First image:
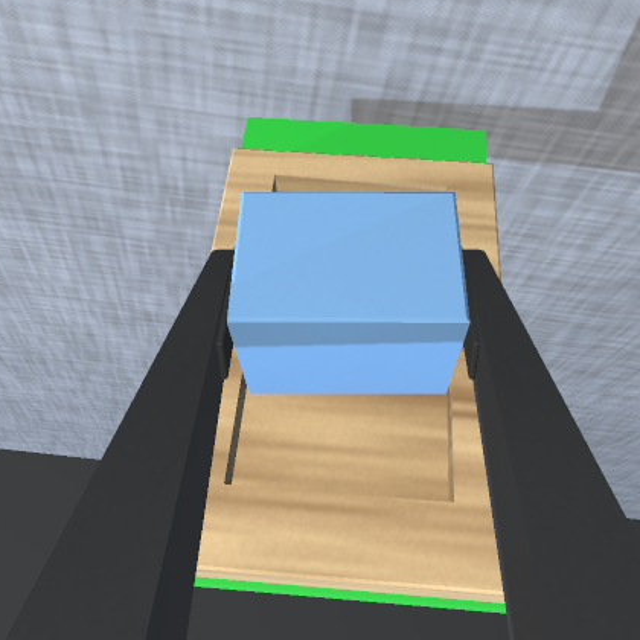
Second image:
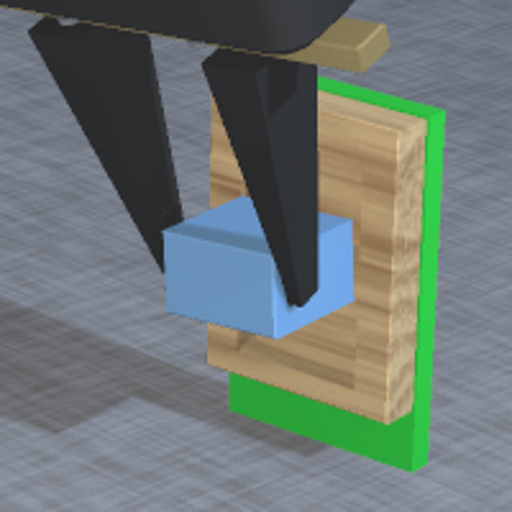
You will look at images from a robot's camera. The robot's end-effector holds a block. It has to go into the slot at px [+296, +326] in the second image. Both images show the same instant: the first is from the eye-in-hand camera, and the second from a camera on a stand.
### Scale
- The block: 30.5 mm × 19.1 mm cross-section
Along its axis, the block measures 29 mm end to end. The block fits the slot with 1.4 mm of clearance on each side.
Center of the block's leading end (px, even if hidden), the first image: (347, 334)
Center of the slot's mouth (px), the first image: (356, 230)
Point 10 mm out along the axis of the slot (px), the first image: (357, 201)
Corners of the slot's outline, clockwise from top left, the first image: (274, 174), (447, 185), (449, 293), (257, 280)
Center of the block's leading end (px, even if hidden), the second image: (299, 247)
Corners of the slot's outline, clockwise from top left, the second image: (238, 263), (357, 300), (354, 390), (236, 351)
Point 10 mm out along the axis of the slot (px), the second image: (269, 340)
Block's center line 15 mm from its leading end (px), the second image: (258, 266)
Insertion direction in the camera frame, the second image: [0.56, -0.31, 0.77]
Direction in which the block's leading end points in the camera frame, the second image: [0.57, -0.31, 0.76]
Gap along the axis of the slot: 0.02 cm
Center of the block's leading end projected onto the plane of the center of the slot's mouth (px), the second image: (299, 247)
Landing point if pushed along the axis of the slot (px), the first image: (347, 335)

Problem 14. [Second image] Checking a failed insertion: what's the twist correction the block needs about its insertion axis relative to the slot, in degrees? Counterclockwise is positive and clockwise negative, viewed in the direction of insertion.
-4.1°

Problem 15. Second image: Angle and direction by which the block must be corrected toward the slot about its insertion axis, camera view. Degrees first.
4.1° clockwise

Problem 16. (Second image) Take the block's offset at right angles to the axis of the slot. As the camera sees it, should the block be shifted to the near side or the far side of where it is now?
the far side

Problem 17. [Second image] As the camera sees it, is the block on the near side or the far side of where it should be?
the near side

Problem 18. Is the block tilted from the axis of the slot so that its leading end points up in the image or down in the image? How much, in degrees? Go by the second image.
0.0°
